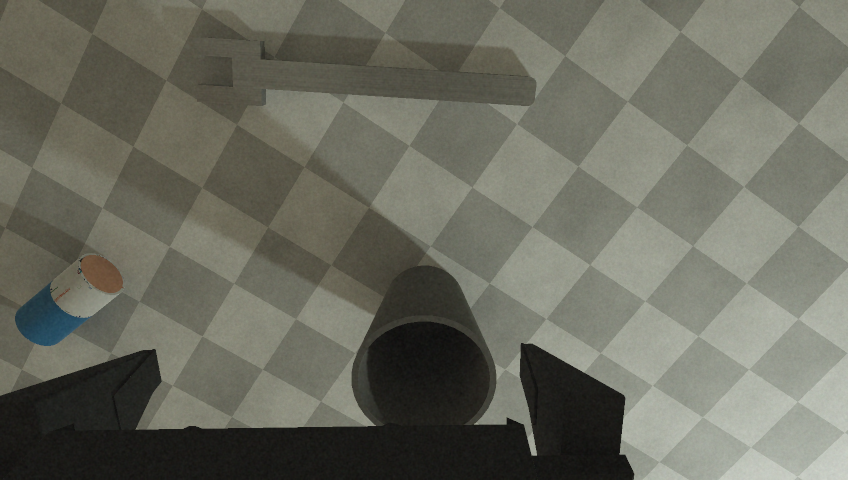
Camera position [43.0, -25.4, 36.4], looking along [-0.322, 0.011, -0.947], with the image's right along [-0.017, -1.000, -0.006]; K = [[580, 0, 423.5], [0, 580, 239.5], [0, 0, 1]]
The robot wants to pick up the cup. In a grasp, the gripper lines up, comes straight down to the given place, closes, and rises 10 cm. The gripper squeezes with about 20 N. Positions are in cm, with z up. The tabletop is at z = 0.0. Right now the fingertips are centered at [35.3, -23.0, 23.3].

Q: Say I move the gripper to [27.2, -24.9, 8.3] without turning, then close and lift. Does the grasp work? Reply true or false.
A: true
